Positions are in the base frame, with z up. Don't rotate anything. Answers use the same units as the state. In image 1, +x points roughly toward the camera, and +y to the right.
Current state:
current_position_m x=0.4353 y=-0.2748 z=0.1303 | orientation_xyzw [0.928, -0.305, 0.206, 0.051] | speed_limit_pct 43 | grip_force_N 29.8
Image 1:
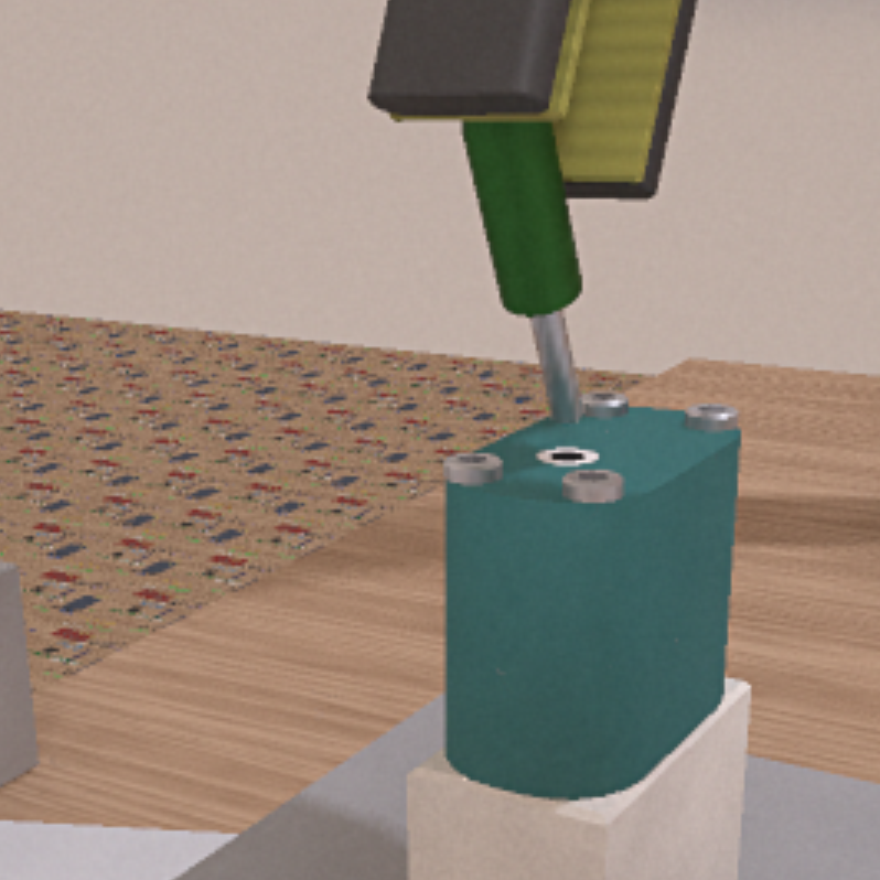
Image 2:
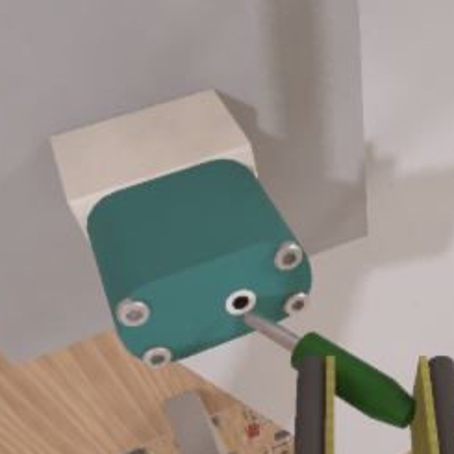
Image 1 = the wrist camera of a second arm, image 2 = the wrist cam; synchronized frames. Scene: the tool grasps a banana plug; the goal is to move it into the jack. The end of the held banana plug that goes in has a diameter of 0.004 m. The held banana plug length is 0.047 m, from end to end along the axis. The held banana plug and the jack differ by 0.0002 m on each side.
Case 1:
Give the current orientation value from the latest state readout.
[0.928, -0.305, 0.206, 0.051]
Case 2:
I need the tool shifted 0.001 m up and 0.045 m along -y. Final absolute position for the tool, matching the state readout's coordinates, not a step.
x=0.4353 y=-0.3198 z=0.1313
